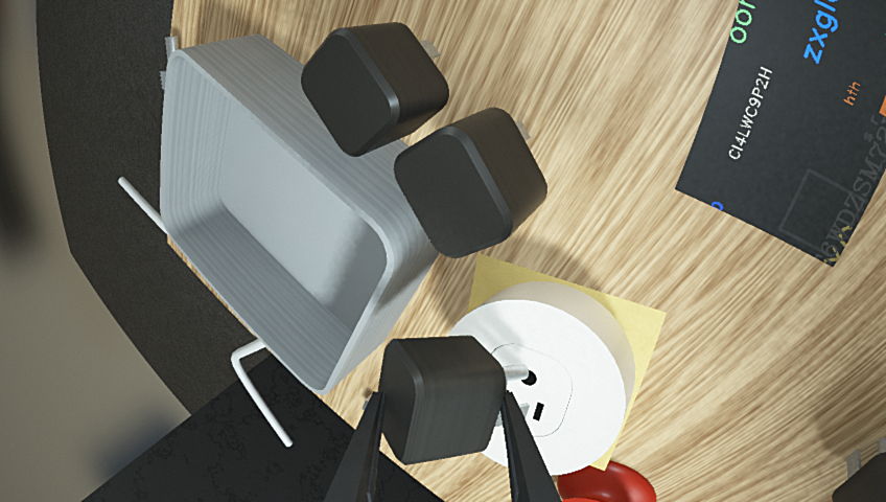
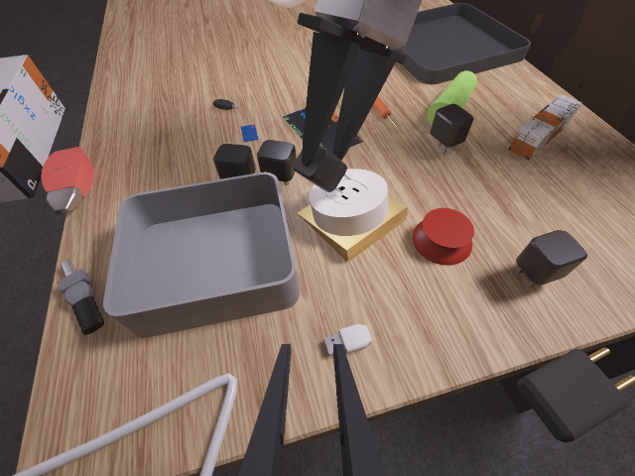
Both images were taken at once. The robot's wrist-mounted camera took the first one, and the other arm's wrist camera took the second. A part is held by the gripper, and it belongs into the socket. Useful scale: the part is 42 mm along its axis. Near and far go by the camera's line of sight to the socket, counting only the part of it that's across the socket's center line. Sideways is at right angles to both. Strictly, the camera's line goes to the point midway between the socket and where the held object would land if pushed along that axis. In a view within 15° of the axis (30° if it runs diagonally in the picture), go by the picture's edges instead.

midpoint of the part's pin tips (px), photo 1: [520, 387]
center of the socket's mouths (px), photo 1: [524, 392]
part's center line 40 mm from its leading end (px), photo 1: [400, 402]
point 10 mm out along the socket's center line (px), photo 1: [512, 407]
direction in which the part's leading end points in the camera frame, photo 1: [0.88, 0.04, 0.46]
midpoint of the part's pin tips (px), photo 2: [340, 183]
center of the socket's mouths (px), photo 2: [346, 191]
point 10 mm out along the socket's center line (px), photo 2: [344, 181]
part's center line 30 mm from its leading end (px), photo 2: [318, 166]
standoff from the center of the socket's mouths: 6 mm
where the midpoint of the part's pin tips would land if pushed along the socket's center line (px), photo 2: [341, 188]
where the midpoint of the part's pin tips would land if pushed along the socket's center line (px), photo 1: [527, 378]
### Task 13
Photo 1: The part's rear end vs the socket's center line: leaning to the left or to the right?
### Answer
left
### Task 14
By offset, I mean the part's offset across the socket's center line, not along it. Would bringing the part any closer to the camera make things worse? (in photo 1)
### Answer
Yes
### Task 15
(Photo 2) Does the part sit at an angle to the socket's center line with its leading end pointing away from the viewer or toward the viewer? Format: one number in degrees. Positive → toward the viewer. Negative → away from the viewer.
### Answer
-19
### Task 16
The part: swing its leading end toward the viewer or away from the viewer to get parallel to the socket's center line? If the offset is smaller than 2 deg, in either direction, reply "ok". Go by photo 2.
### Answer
toward
